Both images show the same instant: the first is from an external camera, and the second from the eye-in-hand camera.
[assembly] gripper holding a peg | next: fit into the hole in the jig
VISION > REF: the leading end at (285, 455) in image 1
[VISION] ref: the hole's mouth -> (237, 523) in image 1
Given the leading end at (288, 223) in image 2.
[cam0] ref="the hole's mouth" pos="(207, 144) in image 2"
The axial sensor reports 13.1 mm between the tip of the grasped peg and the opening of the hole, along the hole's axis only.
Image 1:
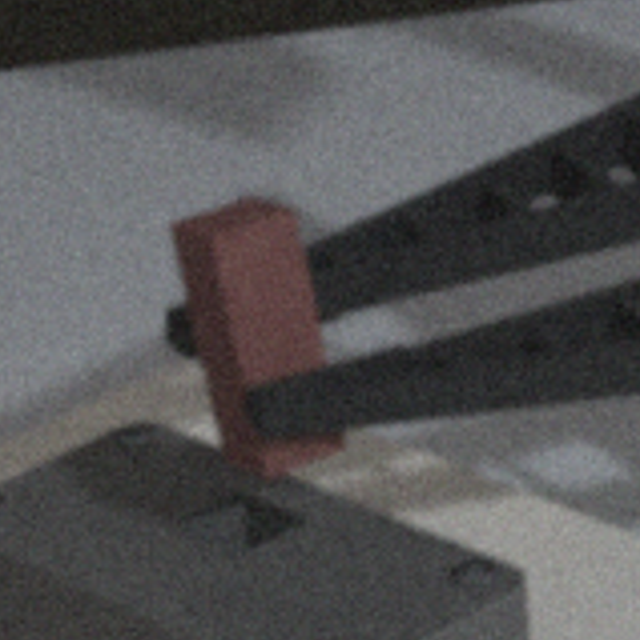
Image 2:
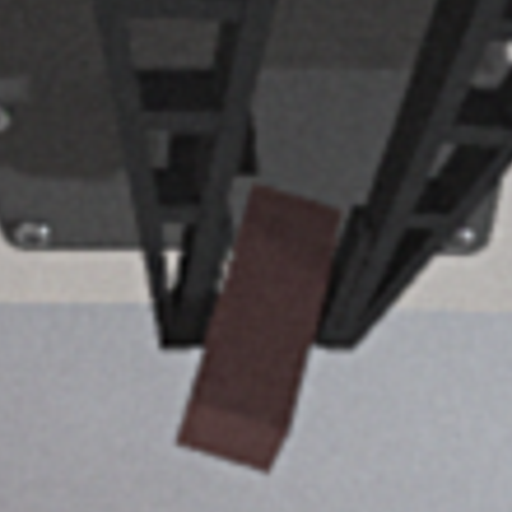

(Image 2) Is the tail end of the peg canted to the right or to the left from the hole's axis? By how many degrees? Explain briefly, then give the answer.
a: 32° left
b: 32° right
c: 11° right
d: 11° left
Leading end at (288, 223)
30 mm back along its center line: (231, 433)
If it were straight, that would be at (281, 439)
The difference has a component of 50.6 px to the left
At about 9.2 px/mm, that's 50.6 / 9.2 = 5.5 mm
Its tail end leans asin(5.5 / 30) = 11° that way, so its leading end points to the right
Answer: d
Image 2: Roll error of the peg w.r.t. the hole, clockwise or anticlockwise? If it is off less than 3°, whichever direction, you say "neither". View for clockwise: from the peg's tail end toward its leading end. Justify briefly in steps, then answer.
Across its leading end, its midline runs from (244, 209) to (332, 236)
Matched to the hole, that would run from (244, 216) to (333, 230)
So it's rolled about 13° clockwise
Answer: Clockwise
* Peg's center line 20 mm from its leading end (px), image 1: (250, 301)
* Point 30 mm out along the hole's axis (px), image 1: (215, 306)
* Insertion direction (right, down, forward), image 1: [0.05, 0.88, 0.48]
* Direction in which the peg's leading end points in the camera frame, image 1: [0.18, 0.92, 0.36]
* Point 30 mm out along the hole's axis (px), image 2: (192, 333)
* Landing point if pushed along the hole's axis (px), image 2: (289, 146)
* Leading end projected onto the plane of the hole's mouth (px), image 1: (294, 549)
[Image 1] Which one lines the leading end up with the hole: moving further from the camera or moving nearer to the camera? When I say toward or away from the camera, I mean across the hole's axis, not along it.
Further
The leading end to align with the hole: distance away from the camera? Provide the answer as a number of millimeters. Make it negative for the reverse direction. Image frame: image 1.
+8.5
